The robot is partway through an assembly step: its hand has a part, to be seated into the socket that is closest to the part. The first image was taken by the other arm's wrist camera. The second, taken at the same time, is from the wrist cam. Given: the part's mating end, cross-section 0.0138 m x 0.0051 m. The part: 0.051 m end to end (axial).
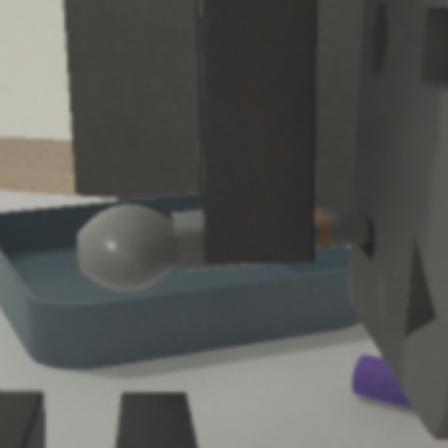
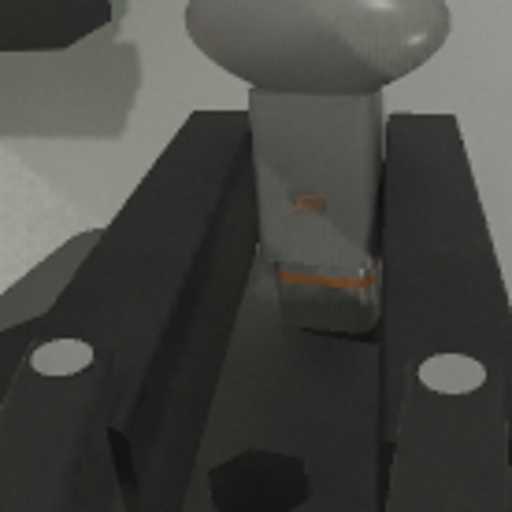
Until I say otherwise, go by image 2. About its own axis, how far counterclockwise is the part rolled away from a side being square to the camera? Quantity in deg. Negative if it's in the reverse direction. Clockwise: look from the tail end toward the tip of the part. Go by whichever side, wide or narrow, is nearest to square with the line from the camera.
-18.7

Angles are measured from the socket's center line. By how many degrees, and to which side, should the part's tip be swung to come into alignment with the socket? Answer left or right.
1.6 degrees, left

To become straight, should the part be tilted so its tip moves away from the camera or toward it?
It should be tilted so its tip moves away from the camera.

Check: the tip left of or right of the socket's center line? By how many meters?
Left, 0.003 m

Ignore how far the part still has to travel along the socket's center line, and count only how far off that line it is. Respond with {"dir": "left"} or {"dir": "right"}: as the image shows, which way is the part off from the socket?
{"dir": "left"}

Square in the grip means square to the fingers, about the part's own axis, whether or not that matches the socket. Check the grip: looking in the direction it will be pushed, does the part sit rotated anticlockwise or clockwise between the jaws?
It sits rotated clockwise between the jaws.

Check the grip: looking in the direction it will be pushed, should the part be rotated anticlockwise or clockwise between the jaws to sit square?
It should be rotated anticlockwise between the jaws.

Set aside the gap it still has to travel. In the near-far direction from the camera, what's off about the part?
It's too near the camera.

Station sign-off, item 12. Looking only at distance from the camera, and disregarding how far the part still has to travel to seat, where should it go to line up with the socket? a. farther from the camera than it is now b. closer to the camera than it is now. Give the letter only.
a
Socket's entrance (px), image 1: [365, 234]
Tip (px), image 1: [358, 224]
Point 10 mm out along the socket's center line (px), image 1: [311, 235]
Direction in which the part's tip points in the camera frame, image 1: [1.00, -0.10, 0.02]
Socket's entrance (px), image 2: [350, 325]
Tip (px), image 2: [328, 321]
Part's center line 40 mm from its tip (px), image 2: [312, 35]
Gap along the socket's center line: 0.002 m
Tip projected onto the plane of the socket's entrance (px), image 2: [328, 333]
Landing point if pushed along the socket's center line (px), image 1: [369, 223]

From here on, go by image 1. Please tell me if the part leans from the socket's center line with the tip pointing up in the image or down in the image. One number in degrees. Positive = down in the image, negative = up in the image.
-4.4

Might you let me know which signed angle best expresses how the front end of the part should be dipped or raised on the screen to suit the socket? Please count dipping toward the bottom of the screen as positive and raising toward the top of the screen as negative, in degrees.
+4.4°

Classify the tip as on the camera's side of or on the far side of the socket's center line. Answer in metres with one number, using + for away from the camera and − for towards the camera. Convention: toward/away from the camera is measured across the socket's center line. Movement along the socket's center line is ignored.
-0.003

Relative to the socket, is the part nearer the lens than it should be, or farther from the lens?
Nearer
